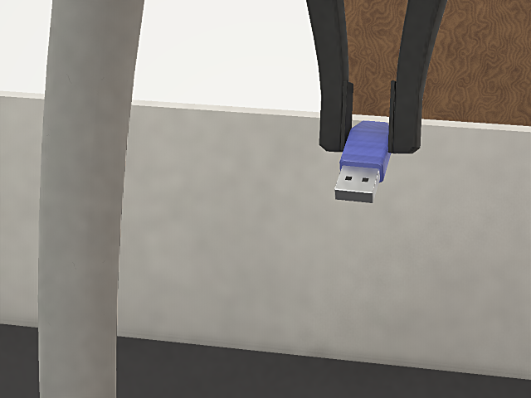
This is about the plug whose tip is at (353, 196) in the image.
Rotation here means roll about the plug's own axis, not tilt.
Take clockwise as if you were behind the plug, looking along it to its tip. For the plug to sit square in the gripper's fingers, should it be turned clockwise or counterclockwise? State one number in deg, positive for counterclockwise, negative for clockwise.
-6.7
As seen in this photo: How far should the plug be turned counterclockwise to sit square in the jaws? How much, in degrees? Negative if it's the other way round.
6.7
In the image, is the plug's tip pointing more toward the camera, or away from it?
Toward
